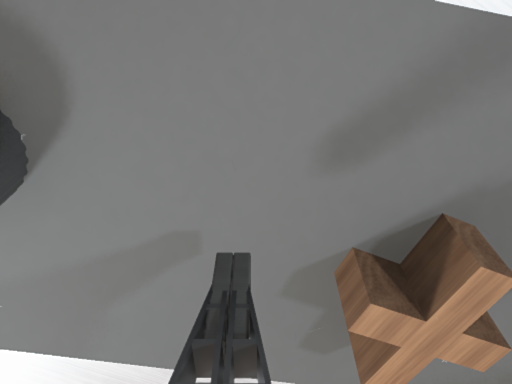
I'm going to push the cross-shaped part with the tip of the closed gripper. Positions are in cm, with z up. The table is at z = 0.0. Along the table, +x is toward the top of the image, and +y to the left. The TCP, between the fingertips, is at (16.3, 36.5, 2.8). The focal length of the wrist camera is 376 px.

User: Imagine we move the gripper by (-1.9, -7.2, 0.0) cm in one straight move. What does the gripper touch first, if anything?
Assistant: The cross-shaped part

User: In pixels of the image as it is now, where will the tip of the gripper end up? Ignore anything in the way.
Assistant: (418, 301)
